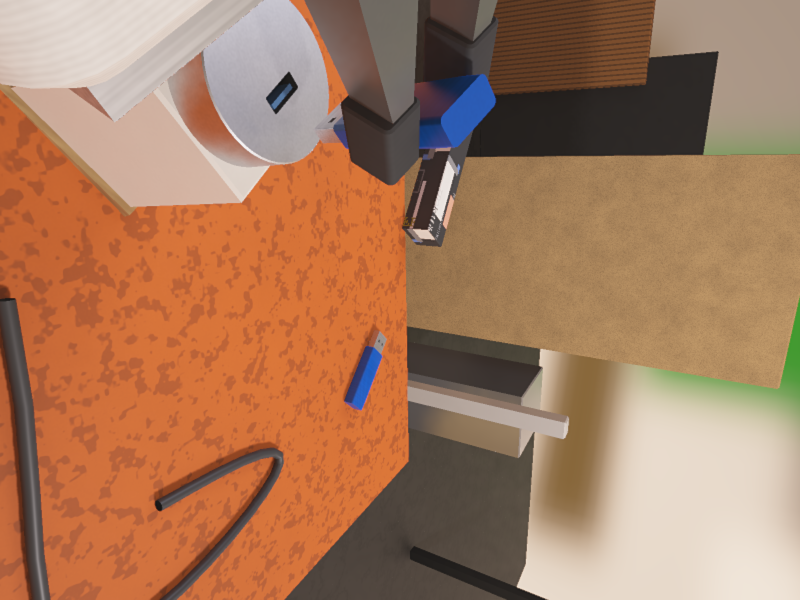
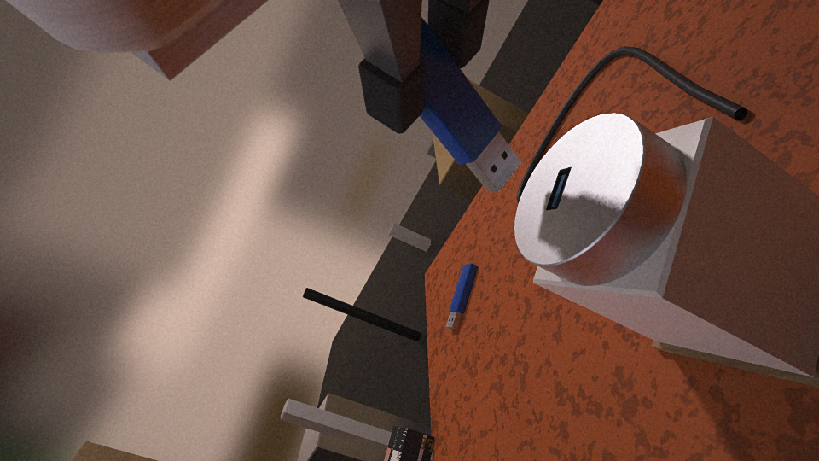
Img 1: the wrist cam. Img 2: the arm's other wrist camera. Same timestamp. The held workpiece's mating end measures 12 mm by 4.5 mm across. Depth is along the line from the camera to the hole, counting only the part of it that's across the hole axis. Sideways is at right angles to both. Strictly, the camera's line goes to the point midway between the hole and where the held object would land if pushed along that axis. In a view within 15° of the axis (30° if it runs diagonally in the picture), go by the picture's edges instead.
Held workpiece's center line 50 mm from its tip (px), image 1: (468, 110)
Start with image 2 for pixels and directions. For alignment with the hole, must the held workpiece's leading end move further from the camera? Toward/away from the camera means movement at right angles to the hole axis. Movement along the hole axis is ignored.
No
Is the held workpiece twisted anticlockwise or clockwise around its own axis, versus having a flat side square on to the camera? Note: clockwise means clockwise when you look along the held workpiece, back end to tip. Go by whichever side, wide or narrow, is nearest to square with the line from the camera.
Anticlockwise
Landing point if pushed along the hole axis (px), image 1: (302, 126)
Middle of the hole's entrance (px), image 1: (282, 92)
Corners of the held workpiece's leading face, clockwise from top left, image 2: (511, 163), (522, 162), (498, 192), (488, 193)
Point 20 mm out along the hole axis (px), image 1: (342, 80)
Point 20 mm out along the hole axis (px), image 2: (498, 154)
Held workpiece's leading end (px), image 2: (505, 177)
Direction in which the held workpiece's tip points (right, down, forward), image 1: [-0.62, -0.23, 0.75]
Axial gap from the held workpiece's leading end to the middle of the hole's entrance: 11 mm
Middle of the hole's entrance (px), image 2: (558, 188)
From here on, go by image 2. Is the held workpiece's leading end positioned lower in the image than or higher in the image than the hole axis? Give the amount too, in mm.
Lower, 4 mm
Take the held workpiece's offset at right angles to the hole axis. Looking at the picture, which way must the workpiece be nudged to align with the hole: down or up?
Up
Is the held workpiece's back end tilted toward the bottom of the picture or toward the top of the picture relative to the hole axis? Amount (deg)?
Up, 20°
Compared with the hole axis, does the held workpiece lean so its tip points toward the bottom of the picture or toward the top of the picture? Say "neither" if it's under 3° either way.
Down
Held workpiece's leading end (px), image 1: (332, 122)
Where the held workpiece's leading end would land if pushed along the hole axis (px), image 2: (534, 193)
